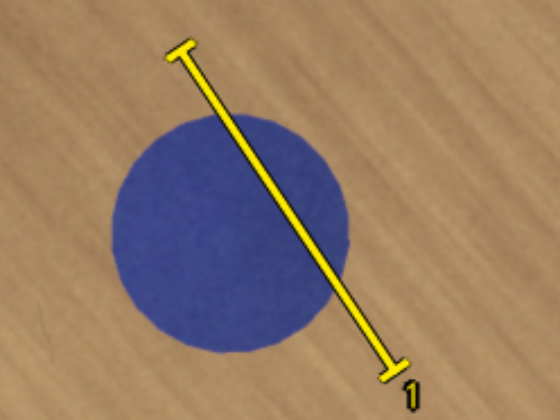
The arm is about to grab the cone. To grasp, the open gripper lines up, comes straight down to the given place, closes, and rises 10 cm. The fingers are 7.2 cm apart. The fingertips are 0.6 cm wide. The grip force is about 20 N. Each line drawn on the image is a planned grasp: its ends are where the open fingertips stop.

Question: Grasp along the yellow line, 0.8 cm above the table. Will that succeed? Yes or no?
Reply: No
